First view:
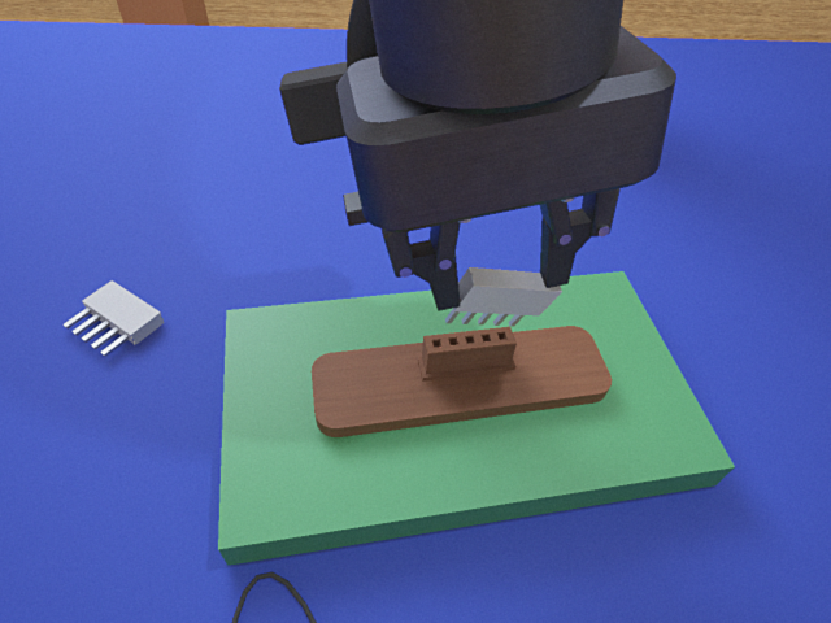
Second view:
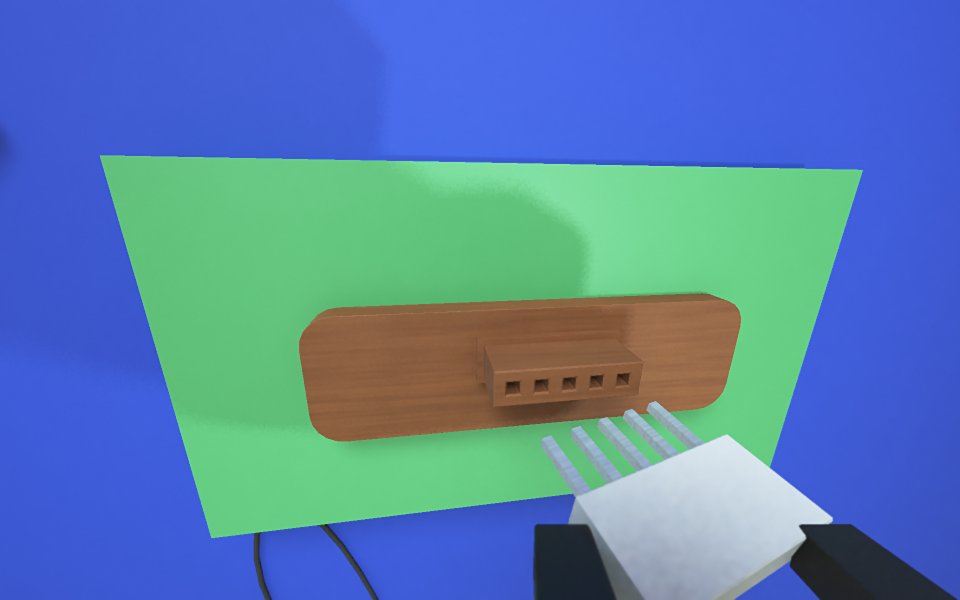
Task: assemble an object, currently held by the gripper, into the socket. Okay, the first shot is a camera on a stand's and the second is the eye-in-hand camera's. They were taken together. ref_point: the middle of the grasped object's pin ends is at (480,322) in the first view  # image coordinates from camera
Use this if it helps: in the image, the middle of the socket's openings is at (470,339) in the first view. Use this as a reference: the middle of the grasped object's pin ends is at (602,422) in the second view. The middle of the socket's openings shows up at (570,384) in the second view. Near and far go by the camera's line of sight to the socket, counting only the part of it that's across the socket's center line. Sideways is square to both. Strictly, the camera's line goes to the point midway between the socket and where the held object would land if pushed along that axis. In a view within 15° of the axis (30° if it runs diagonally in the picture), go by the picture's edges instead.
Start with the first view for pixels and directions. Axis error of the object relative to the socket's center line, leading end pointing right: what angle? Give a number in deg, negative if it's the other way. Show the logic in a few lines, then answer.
Leading end at (480,322)
30 mm back along its center line: (510,287)
If it were straight, that would be at (490,276)
The difference has a component of 22.2 px right
At about 2.44 px/mm, that's 22.2 / 2.44 = 9.1 mm
Its tail end leans asin(9.1 / 30) = 18° that way, so its leading end points left
So: -18

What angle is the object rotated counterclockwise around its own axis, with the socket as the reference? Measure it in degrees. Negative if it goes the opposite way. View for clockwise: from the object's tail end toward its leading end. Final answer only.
0

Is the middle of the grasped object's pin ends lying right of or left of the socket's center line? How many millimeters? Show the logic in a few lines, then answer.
Leading end at (480,322), socket at (470,339)
Gap along the axis ≈ 14.3 mm
Pushed straight in, it lands at (476,342)
Its miss has a component of 6.5 px right
Scale that way ≈ 2.13 px/mm
Offset = 6.5 / 2.13 = 3.1 mm
So: 3.1 mm right

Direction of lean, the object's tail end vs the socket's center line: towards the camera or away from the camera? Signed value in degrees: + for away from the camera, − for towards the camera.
-4

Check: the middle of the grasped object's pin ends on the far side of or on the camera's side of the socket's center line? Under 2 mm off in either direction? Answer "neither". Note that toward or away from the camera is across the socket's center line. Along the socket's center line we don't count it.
neither

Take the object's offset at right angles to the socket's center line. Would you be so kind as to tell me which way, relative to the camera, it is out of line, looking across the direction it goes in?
Toward the camera
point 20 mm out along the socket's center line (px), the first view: (475,311)
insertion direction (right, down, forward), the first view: [-0.05, 0.65, 0.76]
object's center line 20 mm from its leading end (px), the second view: (670,495)
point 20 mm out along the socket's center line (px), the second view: (604,431)
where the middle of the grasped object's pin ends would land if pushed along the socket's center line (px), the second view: (577,390)

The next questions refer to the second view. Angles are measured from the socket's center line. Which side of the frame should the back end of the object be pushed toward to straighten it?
Left

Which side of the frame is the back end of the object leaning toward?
Right
